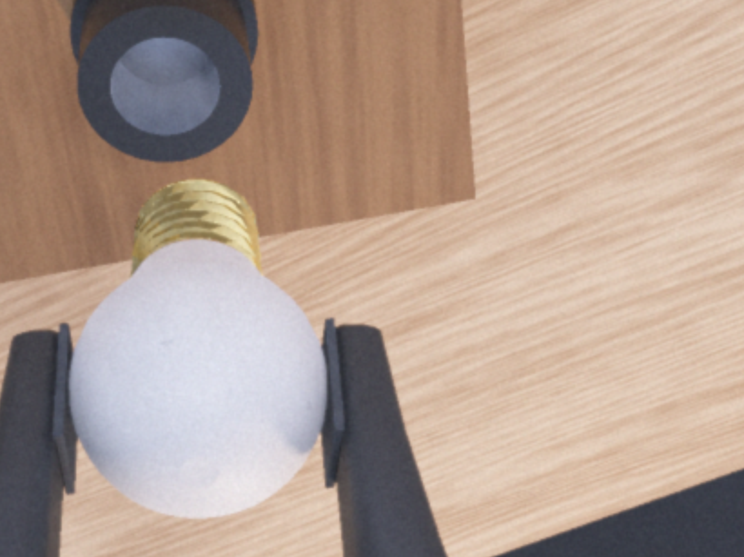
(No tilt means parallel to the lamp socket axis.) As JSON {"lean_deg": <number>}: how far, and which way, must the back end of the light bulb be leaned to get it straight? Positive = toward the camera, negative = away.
{"lean_deg": -6}

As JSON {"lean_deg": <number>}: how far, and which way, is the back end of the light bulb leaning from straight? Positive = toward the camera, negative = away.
{"lean_deg": 6}

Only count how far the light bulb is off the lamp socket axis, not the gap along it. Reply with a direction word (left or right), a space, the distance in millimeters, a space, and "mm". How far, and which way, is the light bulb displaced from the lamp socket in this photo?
right 3.9 mm

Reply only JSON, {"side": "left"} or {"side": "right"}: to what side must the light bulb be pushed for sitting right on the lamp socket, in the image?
{"side": "left"}

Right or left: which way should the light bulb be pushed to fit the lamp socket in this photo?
It should be pushed to the left.
